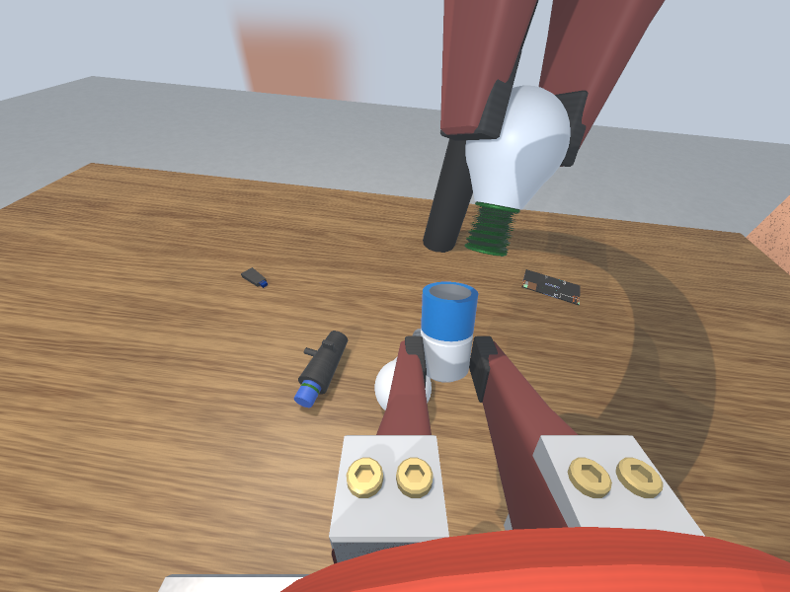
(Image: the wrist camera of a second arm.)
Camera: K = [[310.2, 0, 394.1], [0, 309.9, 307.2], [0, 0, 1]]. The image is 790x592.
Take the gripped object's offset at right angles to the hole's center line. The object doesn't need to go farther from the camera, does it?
Yes, it does.
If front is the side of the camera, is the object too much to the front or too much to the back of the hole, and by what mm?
Too much to the front, 4.8 mm.
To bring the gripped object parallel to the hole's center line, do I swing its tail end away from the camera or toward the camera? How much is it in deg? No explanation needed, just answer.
7.2 degrees toward
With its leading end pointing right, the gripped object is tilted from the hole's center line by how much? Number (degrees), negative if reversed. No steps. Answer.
-8.6
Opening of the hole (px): [450, 291]
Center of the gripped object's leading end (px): [485, 251]
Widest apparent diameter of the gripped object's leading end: 43 px
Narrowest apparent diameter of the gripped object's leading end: 5 px
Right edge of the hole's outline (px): [471, 293]
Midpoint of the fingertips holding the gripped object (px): [509, 151]
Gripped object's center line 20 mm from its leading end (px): [507, 172]
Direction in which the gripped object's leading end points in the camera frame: [-0.18, 0.92, 0.35]
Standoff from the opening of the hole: 14.7 mm
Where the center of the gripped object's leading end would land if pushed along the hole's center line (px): [478, 300]
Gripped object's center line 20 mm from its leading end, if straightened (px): [495, 170]
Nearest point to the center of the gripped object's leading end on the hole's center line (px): [454, 244]
